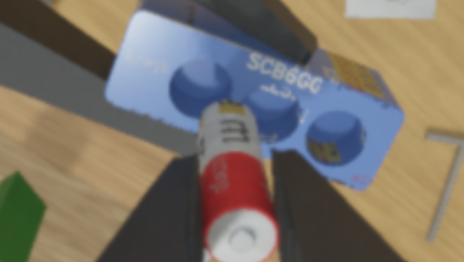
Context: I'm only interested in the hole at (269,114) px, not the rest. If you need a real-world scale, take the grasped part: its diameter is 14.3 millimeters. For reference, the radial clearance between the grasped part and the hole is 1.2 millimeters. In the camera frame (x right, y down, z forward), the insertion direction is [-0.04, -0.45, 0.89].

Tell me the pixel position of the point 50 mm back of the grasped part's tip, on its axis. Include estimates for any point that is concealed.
(241, 239)
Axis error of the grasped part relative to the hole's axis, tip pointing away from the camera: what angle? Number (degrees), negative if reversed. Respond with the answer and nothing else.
-2
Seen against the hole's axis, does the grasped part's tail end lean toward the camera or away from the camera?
Away
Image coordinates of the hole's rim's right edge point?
(301, 111)
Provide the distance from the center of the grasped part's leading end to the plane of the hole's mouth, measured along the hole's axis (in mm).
9 mm
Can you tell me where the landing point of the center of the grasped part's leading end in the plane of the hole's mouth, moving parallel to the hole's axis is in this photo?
(226, 111)
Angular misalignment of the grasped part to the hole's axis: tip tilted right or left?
Left
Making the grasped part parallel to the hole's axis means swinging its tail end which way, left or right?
Left
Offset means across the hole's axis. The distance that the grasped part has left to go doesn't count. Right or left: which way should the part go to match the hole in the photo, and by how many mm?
Right, 11 mm
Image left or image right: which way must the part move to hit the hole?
Image right
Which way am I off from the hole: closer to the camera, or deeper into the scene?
Closer to the camera.
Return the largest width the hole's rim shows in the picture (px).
64 px
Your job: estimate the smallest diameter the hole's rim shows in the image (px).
58 px
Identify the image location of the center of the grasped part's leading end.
(227, 125)
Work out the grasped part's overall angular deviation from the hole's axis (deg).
3 degrees
